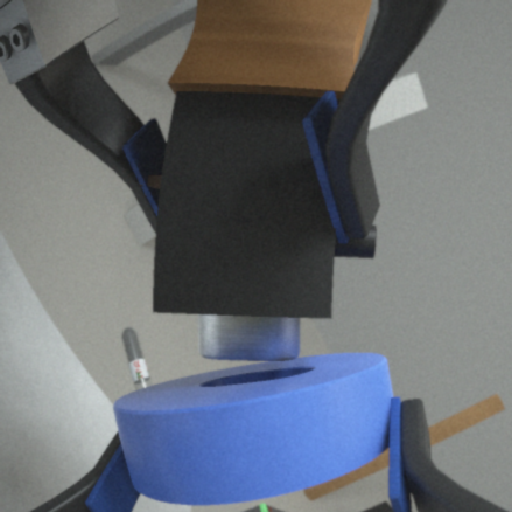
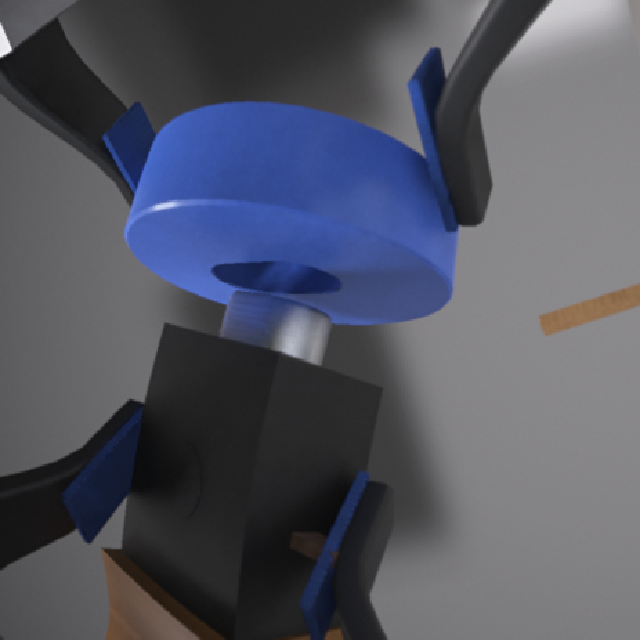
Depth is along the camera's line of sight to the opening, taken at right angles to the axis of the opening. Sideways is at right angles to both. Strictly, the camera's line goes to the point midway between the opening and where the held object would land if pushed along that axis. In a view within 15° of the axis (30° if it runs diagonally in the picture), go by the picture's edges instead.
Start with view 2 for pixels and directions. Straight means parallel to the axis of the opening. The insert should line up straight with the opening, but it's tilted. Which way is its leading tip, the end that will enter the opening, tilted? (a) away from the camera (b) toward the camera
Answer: b
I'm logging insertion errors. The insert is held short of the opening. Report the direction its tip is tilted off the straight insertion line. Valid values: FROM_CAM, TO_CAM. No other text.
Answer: TO_CAM
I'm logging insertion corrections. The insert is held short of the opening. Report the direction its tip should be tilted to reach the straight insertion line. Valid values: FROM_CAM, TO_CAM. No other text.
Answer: FROM_CAM
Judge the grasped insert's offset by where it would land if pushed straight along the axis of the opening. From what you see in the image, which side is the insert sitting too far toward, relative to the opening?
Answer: The right
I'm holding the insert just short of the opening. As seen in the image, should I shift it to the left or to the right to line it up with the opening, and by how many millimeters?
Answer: To the left, 2.0 mm
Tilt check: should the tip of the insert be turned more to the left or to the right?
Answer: left
